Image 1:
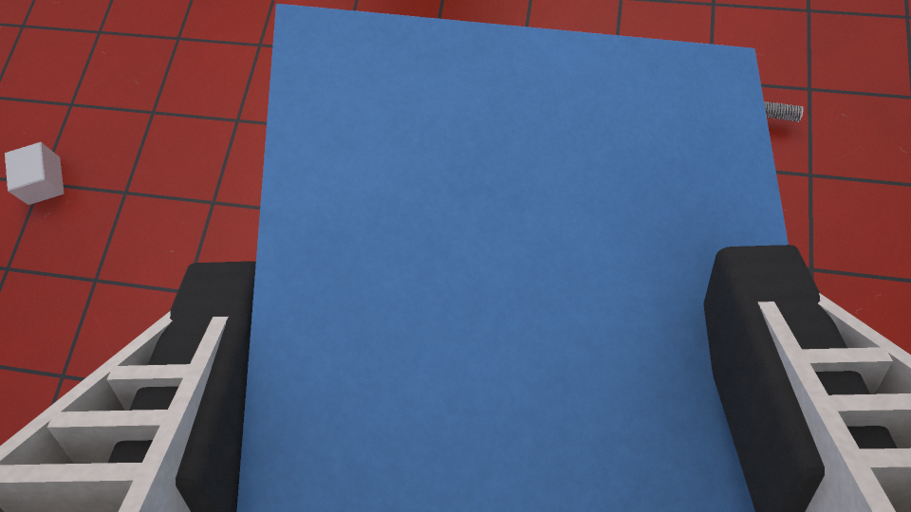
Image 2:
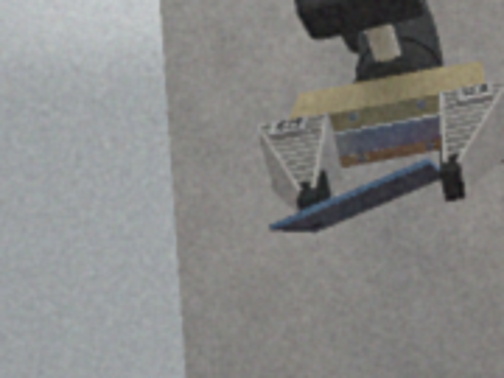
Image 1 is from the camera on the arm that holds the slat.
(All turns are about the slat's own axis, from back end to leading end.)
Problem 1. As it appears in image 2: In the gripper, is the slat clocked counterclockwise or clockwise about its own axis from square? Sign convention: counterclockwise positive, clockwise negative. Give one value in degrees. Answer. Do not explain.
12
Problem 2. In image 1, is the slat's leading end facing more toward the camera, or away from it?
away
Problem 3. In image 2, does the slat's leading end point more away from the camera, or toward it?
toward
